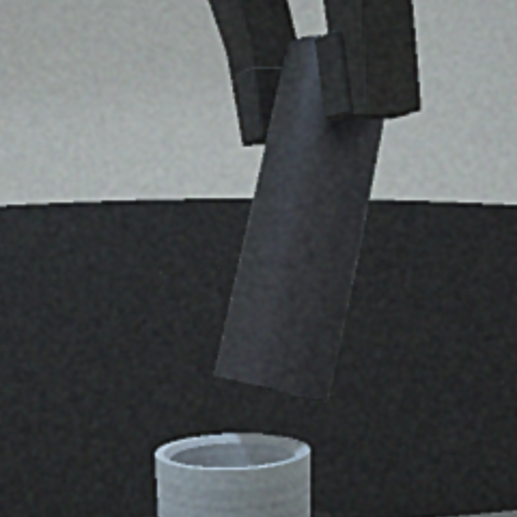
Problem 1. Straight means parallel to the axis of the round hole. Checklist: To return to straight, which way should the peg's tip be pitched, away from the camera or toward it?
The tip should be pitched 9° away from the camera.
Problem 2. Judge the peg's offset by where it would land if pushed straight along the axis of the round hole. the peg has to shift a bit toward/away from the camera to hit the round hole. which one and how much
toward, 9.6 mm
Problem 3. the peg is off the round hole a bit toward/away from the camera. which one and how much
away, 9.6 mm
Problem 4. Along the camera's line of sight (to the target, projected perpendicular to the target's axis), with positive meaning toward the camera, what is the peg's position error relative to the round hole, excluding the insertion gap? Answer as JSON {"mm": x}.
{"mm": -9.6}
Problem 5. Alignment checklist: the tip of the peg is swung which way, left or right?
left
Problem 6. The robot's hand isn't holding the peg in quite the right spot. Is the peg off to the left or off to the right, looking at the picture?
It's off to the right.
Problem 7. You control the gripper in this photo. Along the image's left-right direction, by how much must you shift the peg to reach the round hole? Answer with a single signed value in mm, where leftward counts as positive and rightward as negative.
+7.0 mm
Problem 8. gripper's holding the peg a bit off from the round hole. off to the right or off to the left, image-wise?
to the right
